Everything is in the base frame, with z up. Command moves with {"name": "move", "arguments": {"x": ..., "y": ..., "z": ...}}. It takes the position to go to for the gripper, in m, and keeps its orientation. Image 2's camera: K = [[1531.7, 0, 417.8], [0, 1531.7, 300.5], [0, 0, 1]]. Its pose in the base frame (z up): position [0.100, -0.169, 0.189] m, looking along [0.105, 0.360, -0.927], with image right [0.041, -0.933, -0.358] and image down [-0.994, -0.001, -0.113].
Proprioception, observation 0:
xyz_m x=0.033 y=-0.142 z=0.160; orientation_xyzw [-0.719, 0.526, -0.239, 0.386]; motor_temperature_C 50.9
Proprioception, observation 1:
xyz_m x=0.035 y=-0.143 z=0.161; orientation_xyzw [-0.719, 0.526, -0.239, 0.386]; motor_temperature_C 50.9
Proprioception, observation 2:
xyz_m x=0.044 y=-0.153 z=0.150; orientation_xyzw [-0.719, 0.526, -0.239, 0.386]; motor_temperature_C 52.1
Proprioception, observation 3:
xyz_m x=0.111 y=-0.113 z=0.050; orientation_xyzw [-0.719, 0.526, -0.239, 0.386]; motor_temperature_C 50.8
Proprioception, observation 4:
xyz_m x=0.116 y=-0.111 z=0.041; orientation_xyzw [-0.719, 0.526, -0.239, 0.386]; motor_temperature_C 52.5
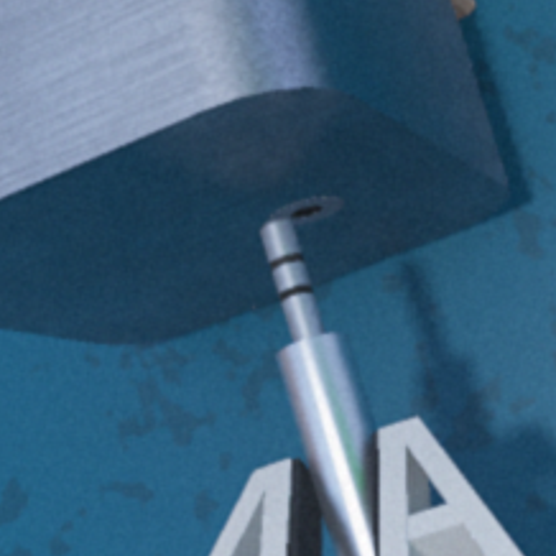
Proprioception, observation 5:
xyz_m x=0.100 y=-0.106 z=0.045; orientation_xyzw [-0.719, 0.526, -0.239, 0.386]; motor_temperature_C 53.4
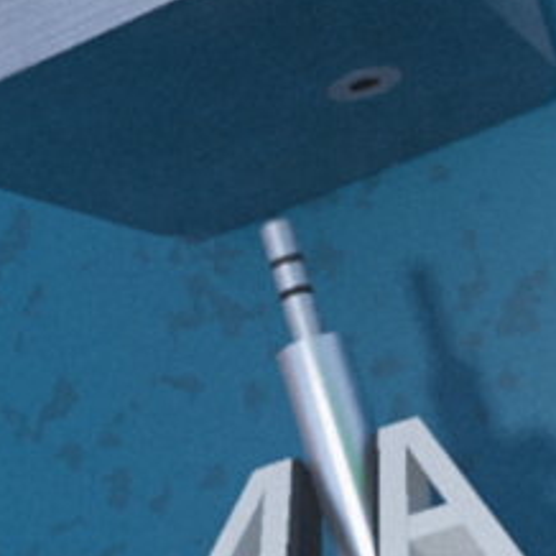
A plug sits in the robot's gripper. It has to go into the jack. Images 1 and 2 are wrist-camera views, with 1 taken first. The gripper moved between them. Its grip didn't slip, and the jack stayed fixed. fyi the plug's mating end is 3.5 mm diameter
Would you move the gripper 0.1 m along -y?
{"name": "move", "arguments": {"x": 0.100, "y": -0.206, "z": 0.045}}

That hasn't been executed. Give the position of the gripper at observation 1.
x=0.035 y=-0.143 z=0.161

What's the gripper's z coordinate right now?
0.045 m
